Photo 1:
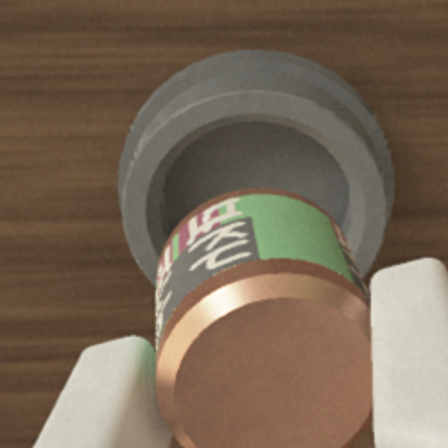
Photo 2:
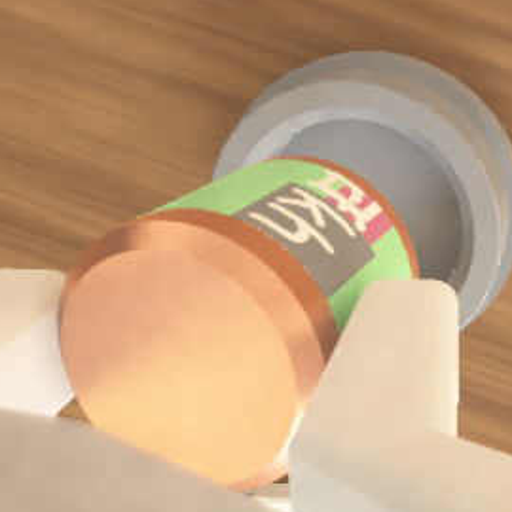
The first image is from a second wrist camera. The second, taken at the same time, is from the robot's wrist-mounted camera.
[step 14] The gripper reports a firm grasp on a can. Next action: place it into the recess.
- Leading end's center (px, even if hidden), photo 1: (255, 271)
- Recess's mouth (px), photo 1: (256, 216)
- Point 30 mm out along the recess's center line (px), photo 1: (251, 316)
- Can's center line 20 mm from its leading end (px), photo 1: (269, 342)
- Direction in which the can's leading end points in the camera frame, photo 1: [-0.20, -0.36, 0.91]
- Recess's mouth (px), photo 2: (351, 231)
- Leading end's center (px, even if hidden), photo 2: (315, 263)
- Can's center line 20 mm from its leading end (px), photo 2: (233, 328)
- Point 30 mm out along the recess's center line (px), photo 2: (276, 314)
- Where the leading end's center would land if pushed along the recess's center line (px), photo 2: (352, 224)
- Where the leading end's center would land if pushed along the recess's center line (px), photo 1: (258, 221)

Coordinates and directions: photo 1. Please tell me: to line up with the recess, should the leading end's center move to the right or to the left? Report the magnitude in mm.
0.3 mm left

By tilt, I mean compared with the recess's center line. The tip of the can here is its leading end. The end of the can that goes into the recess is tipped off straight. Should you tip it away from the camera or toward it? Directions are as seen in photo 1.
toward

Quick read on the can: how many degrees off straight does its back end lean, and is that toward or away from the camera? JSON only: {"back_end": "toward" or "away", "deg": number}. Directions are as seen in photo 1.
{"back_end": "toward", "deg": 3}

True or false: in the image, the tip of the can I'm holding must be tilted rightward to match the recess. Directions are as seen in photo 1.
True

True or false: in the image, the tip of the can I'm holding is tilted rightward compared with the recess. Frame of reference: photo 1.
False

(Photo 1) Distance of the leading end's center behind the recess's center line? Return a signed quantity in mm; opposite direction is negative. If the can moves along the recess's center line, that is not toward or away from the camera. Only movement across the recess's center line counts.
1.0

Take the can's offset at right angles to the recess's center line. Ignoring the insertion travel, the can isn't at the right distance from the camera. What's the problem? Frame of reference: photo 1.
It's too far from the camera.

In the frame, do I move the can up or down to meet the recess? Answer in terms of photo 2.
down
